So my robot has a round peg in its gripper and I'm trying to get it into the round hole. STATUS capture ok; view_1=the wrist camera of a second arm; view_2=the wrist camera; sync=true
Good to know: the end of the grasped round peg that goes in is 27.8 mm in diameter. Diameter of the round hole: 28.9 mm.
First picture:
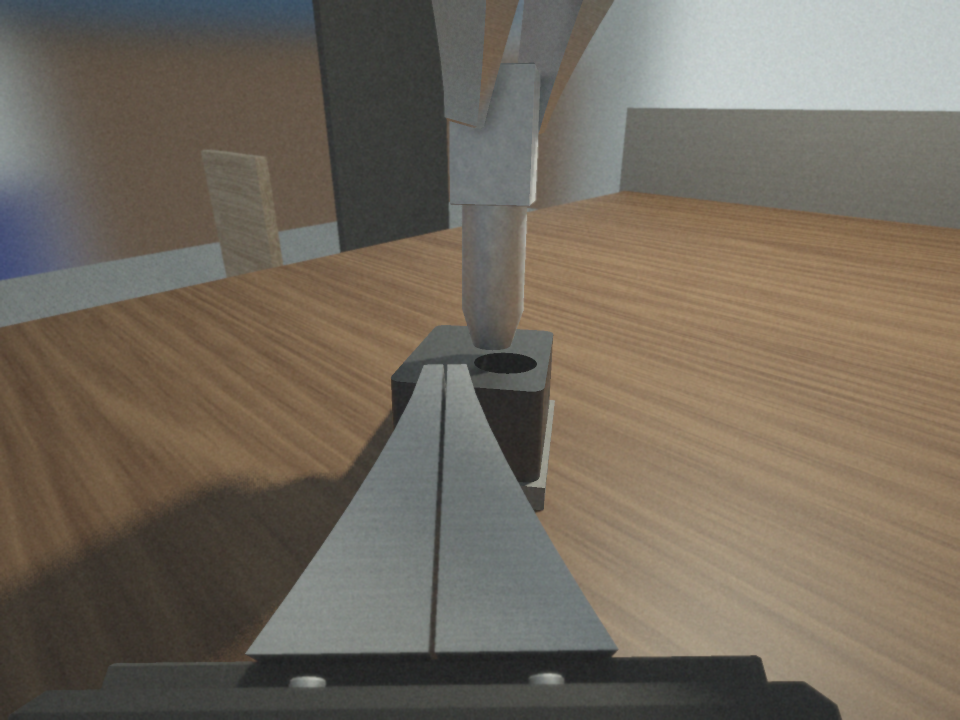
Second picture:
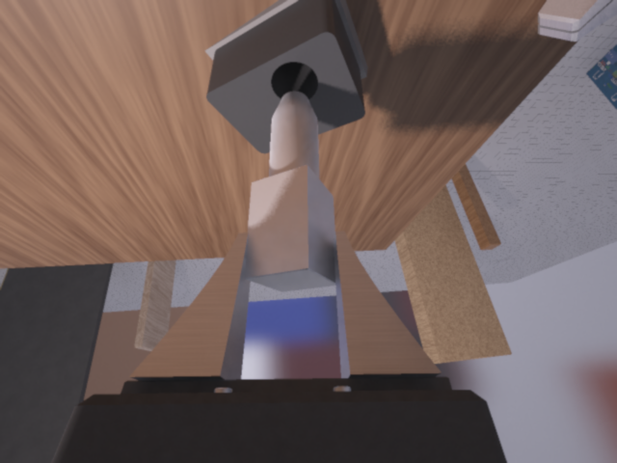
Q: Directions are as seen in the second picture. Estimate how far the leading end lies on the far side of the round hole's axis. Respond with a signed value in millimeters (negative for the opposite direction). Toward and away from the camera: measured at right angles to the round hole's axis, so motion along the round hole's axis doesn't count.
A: 8
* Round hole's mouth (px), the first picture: [505, 362]
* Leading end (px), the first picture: [491, 344]
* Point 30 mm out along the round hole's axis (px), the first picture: [507, 298]
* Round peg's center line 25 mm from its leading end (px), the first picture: [493, 291]
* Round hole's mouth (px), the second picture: [294, 84]
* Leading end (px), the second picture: [295, 103]
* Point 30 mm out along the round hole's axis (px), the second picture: [294, 121]
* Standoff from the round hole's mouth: 7 mm
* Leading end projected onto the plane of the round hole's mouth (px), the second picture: [295, 94]
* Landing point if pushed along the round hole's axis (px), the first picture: [491, 359]
